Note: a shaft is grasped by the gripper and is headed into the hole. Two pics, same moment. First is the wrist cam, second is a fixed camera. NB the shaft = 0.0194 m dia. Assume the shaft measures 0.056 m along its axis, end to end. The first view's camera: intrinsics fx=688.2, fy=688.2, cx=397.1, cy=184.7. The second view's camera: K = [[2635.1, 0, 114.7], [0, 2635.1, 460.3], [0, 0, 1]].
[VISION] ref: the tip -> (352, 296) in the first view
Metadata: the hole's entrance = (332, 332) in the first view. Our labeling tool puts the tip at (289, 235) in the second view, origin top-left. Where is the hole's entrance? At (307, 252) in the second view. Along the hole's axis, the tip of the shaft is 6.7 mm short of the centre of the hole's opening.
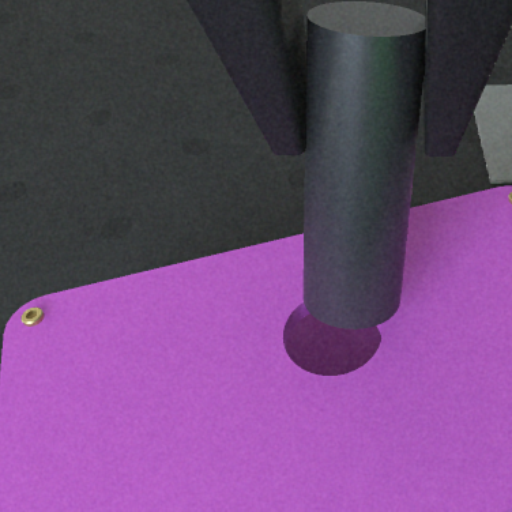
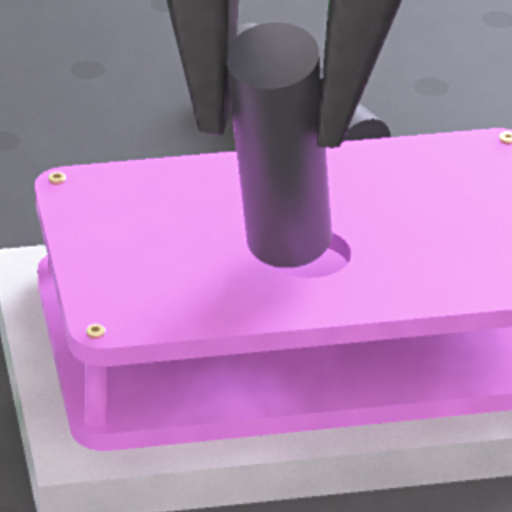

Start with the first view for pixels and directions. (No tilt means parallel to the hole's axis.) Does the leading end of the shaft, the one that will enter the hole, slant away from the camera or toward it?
toward
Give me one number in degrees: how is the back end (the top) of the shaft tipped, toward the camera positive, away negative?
-13.4°
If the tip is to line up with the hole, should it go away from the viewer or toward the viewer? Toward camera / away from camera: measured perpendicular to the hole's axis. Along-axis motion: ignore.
Toward
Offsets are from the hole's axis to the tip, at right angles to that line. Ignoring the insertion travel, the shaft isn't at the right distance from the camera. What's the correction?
Bring it closer to the camera.
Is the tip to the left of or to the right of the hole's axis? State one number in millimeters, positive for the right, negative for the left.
4
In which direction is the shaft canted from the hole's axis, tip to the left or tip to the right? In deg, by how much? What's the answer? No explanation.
6.0° left
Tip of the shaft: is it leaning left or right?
Left.
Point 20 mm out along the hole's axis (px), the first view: (326, 267)
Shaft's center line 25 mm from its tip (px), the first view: (358, 187)
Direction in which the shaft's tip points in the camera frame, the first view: [-0.08, 0.87, 0.49]
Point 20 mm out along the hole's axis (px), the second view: (311, 178)
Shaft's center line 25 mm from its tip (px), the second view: (282, 158)
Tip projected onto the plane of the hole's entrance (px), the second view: (287, 260)
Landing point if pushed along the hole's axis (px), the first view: (353, 316)
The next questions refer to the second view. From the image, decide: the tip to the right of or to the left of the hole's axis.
Left
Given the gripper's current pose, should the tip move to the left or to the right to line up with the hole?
Right
